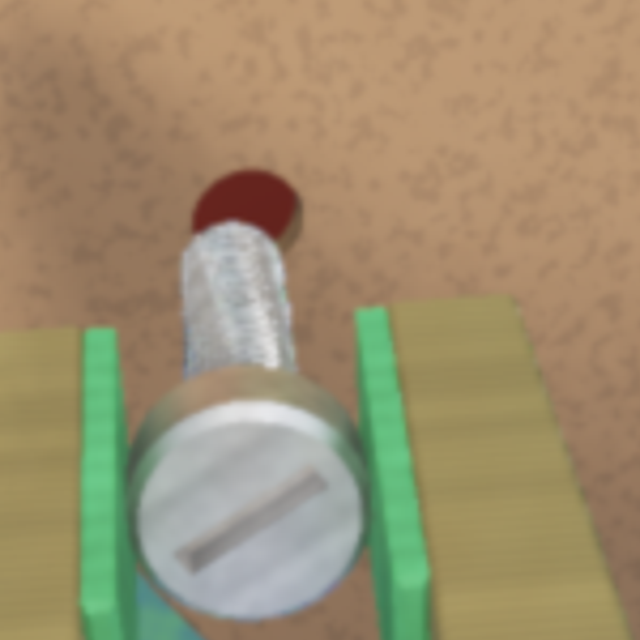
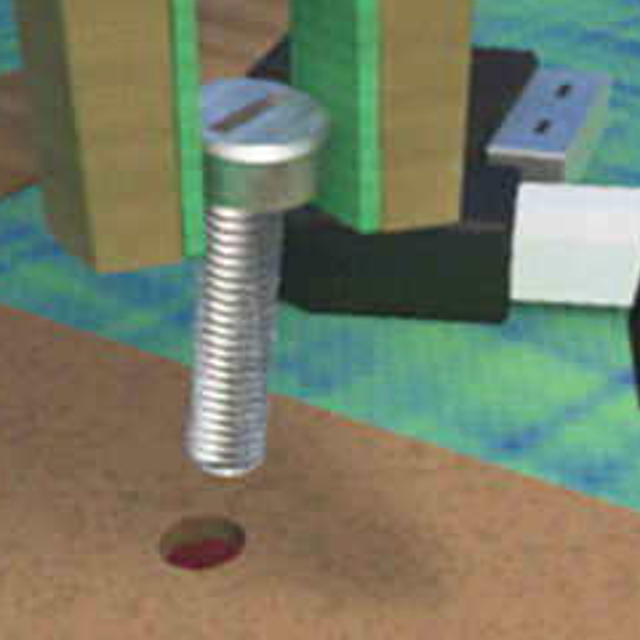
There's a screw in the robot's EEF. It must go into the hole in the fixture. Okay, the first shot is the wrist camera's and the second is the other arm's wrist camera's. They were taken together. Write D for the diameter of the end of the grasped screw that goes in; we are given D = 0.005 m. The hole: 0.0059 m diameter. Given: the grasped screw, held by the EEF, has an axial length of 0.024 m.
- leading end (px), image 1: (231, 268)
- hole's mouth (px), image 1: (247, 220)
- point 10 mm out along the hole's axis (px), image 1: (284, 311)
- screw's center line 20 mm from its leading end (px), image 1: (246, 467)
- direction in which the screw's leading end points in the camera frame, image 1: [-0.07, -0.36, 0.93]
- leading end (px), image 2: (225, 454)
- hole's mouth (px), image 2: (201, 542)
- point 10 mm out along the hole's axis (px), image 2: (185, 418)
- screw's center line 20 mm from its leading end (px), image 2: (245, 177)
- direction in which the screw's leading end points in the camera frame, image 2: [-0.07, 0.79, 0.61]
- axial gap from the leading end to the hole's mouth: 7.2 mm
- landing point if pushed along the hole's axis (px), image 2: (236, 543)
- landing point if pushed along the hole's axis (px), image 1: (208, 204)
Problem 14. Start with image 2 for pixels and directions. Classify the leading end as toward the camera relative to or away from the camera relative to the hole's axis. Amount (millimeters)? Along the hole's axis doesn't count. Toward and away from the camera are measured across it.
toward, 0.6 mm
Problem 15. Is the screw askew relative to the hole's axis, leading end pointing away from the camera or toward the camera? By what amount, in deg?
away, 2.1°
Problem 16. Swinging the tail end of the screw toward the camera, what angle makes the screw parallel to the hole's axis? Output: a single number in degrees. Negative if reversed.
-2.1
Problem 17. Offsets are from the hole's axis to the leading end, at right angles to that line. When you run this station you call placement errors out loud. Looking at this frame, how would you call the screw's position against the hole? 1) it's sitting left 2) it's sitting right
2
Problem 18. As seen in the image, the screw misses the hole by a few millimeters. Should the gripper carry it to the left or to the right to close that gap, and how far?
To the left, 2.3 mm
